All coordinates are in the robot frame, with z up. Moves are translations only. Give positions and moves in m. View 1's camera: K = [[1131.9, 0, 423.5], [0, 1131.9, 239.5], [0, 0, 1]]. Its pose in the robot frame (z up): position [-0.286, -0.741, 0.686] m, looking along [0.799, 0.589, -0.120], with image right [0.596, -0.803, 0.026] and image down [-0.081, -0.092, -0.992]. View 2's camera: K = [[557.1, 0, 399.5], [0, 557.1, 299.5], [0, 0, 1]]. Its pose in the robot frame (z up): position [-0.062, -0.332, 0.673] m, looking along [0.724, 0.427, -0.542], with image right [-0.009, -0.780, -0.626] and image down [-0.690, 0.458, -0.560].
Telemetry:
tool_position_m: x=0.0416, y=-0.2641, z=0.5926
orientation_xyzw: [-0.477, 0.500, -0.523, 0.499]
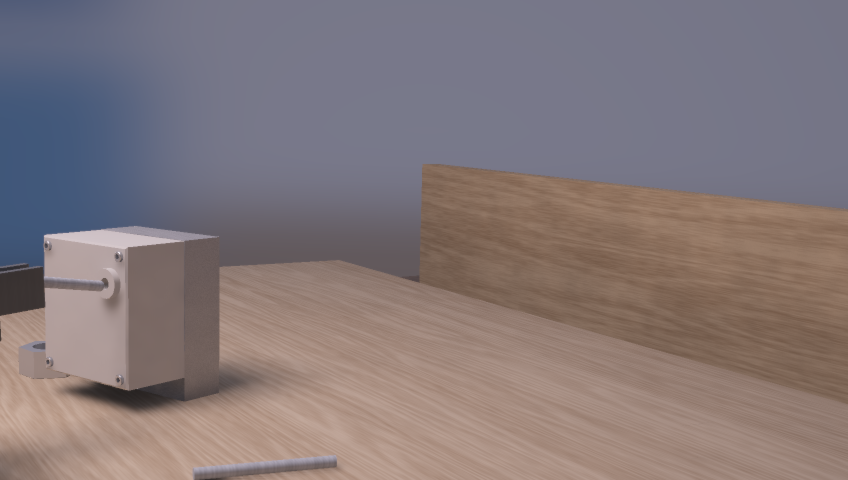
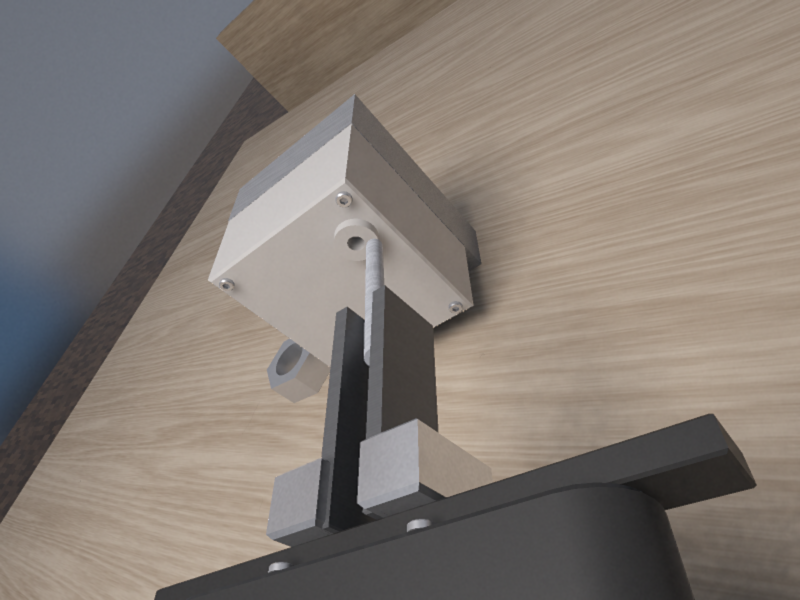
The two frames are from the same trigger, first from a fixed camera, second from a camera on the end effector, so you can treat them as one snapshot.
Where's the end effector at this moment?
x=0.0416, y=-0.2641, z=0.5926
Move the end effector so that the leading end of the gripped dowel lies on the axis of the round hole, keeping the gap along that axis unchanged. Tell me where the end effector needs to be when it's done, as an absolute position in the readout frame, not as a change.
x=0.0416, y=-0.2540, z=0.5915
